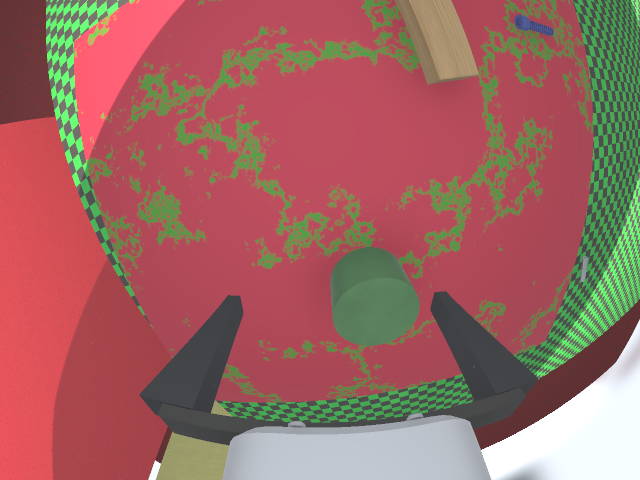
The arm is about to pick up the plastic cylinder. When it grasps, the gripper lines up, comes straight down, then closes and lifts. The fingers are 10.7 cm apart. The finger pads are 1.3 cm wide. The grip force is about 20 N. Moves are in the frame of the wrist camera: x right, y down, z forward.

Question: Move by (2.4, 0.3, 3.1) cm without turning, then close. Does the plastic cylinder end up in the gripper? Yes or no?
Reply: Yes

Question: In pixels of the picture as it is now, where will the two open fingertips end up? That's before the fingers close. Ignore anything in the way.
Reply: (291, 297) and (444, 292)
